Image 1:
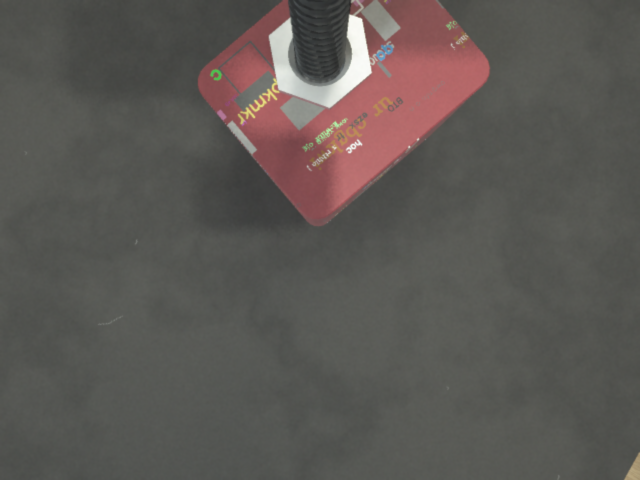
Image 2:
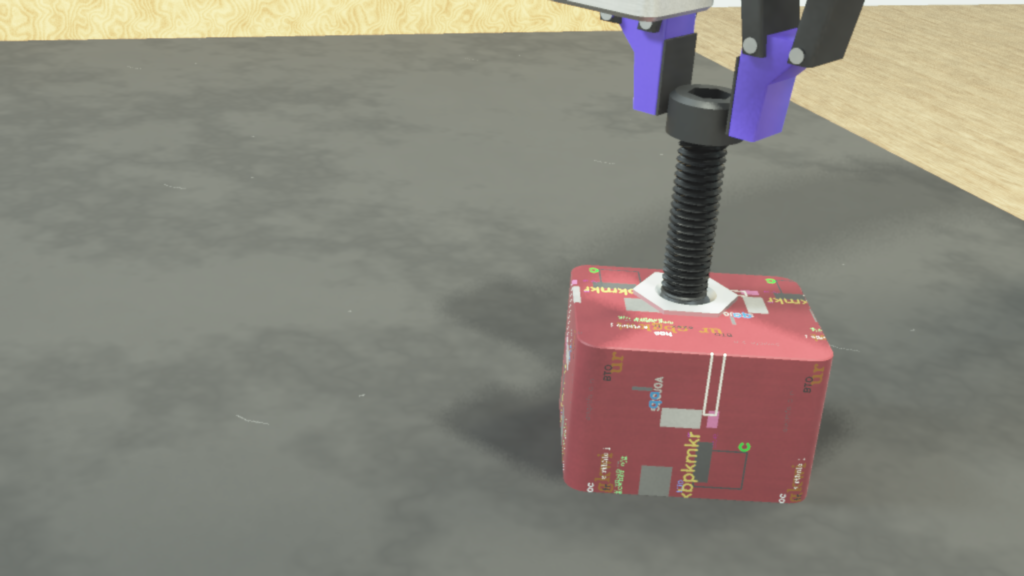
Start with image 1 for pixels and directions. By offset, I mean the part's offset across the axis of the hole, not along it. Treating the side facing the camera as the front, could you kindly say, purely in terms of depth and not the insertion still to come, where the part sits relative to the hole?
In front of it
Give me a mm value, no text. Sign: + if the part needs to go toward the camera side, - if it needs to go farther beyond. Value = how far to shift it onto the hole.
-1.2
